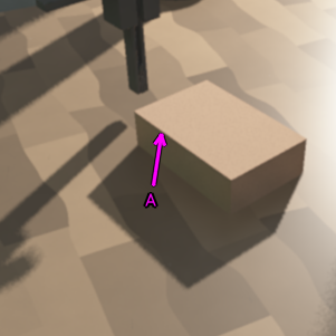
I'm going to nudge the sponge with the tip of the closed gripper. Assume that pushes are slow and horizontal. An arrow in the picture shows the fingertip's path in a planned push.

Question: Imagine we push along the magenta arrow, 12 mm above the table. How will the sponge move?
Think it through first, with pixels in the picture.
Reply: The push goes from (153, 184) to (161, 135).
In the picture, it goes mostly up.
The center of mass is at (217, 141).
The push's line passes left of the center of mass.
Pushing up, left of the center of mass, turns it clockwise.
Answer: It slides, and turns clockwise by about 15° (seen from above).
